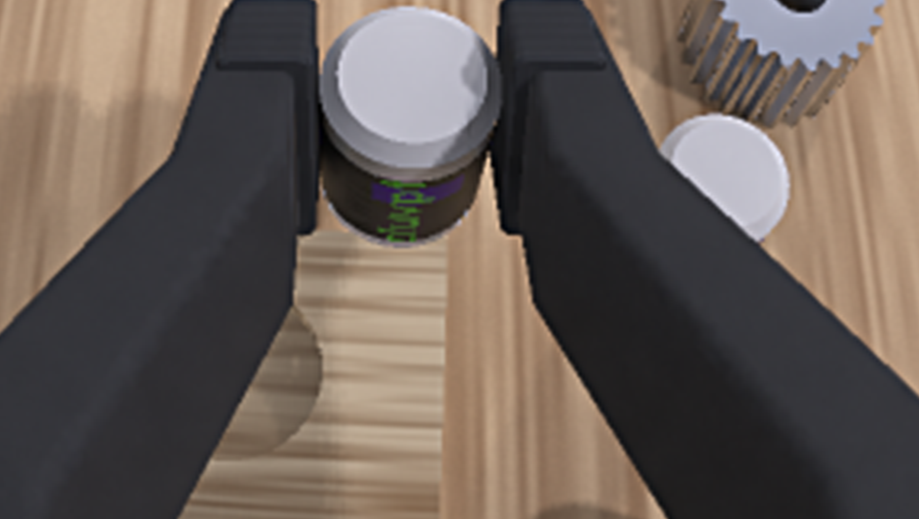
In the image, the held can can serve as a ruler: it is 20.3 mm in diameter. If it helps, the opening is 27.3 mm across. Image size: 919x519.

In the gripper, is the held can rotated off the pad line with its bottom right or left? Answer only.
left

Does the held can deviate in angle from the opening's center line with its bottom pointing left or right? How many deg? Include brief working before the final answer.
Bottom at [398, 179]
20 mm back along its center line: [408, 107]
If it were straight, that would be at [403, 113]
The difference has a component of 6.6 px right
At about 8.76 px/mm, that's 6.6 / 8.76 = 0.8 mm
Its tail end leans asin(0.8 / 20) = 2° that way, so its bottom points left
=> left, 2°

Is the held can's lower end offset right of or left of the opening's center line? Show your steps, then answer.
Bottom at [398, 179], opening at [228, 368]
Gap along the axis ≈ 26.9 mm
Pushed straight in, it lands at [393, 247]
Its miss has a component of 181.8 px right
Scale that way ≈ 6.83 px/mm
Offset = 181.8 / 6.83 = 26.6 mm
=> right

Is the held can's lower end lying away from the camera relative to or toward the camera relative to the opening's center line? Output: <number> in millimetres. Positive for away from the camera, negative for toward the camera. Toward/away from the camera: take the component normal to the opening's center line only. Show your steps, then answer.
Bottom at [398, 179], opening at [228, 368]
Gap along the axis ≈ 26.9 mm
Pushed straight in, it lands at [393, 247]
Its miss has a component of 97.1 px away from the camera
Scale that way ≈ 6.52 px/mm
Offset = 97.1 / 6.52 = 14.9 mm
=> 14.9

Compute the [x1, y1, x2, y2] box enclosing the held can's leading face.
[335, 123, 461, 238]

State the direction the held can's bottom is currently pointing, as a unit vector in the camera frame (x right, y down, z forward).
[-0.03, 0.50, 0.86]

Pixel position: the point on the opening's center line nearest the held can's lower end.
[205, 319]
